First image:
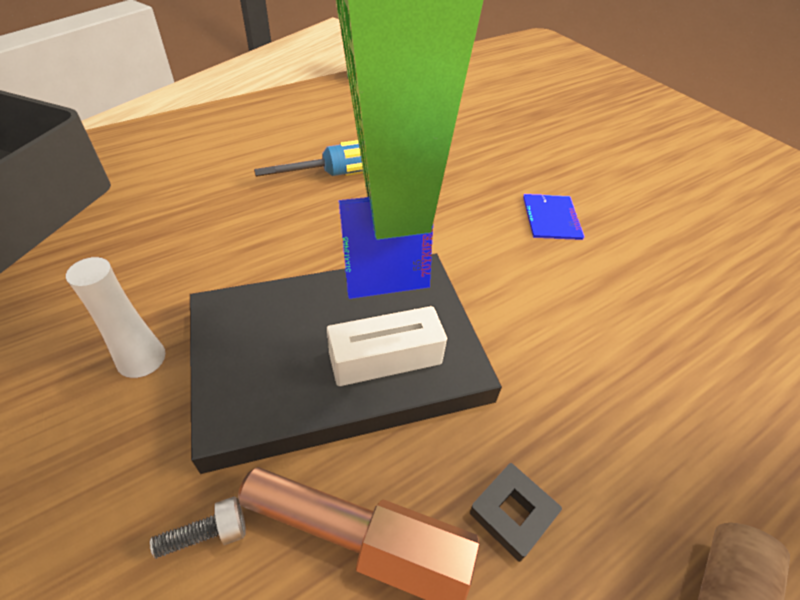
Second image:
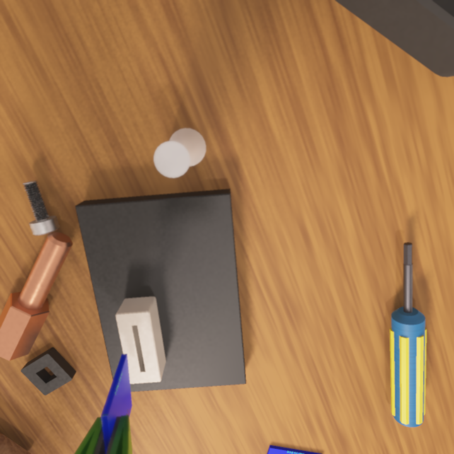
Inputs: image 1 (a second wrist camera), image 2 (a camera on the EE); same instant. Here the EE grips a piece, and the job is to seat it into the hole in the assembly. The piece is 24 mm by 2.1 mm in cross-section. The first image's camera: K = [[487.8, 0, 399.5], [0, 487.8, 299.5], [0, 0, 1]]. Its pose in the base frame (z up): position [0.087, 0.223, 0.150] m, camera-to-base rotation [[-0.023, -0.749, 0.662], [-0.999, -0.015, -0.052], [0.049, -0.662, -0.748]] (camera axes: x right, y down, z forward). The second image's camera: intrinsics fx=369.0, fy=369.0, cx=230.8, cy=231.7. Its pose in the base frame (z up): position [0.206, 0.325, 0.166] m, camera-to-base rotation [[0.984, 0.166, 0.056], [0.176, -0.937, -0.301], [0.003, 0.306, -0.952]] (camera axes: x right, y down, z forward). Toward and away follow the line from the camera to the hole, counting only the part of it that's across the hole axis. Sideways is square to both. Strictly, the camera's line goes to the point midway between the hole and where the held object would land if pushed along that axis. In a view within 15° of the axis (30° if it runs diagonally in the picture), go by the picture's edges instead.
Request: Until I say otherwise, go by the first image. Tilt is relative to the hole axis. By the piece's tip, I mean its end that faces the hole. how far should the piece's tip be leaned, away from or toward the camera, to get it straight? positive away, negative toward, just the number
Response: +4°

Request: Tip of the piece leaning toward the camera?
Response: Yes

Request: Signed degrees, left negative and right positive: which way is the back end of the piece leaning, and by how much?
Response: -3°

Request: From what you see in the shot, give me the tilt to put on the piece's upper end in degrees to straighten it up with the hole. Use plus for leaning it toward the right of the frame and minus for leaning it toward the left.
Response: 3°

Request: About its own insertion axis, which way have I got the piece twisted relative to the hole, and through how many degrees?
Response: Clockwise, through 5 degrees.

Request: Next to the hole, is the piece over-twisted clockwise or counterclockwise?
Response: clockwise
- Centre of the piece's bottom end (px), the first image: (389, 291)
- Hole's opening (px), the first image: (386, 332)
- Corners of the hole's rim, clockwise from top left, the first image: (349, 336), (421, 322), (423, 328), (350, 342)
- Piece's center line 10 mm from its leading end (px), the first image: (388, 264)
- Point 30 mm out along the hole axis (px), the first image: (389, 266)
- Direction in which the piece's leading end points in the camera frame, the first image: [0.00, 0.72, 0.70]
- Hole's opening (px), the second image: (138, 349)
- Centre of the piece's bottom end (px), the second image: (127, 380)
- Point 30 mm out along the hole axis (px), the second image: (119, 398)
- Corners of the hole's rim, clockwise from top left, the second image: (131, 325), (137, 325), (145, 371), (140, 372)
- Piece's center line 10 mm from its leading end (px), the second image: (122, 398)
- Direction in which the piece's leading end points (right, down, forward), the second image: [-0.09, -0.27, 0.96]
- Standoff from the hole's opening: 19.8 mm
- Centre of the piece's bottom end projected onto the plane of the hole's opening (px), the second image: (138, 349)
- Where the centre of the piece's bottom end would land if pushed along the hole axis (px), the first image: (387, 332)
